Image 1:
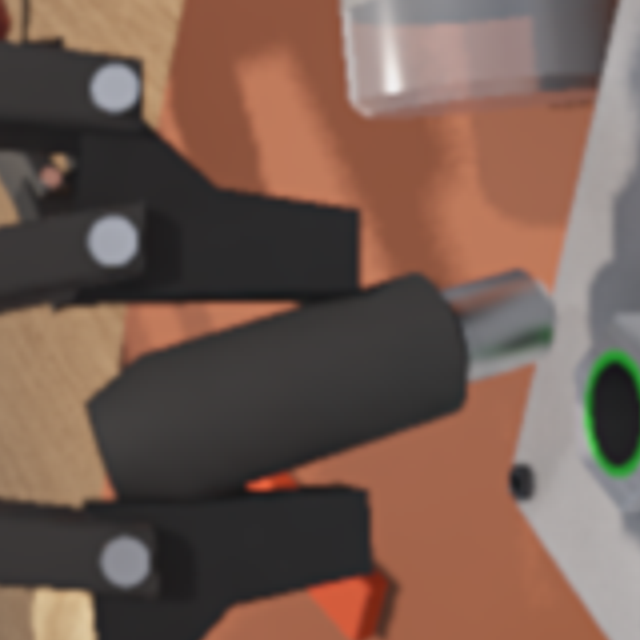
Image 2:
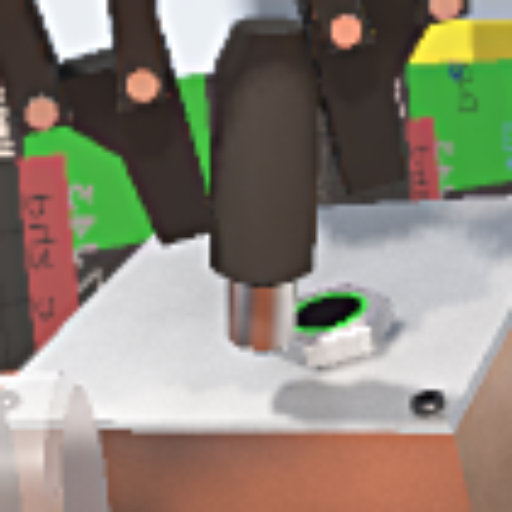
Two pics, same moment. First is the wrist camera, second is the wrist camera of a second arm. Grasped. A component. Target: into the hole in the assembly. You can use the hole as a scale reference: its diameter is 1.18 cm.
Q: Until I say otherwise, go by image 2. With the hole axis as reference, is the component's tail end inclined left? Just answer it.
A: no
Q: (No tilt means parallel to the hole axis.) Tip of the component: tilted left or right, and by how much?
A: Left by 15°
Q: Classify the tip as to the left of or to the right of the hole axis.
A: left
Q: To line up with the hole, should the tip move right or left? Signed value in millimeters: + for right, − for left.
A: 12
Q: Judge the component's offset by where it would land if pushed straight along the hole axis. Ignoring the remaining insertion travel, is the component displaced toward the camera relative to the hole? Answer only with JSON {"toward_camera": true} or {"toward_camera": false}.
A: {"toward_camera": true}
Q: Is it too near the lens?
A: Yes
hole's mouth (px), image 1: [615, 414]
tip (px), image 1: [539, 310]
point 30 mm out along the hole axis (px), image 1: [349, 427]
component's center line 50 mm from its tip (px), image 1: [121, 445]
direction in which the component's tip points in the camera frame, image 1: [0.85, -0.31, 0.43]
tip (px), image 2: [260, 344]
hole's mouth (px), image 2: [327, 312]
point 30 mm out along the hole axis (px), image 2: [284, 147]
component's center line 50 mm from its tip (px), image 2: [267, 39]
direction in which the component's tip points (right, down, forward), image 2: [-0.05, 0.94, 0.34]
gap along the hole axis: 3 mm
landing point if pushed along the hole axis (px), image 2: [265, 361]
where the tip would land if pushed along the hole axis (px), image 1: [562, 310]
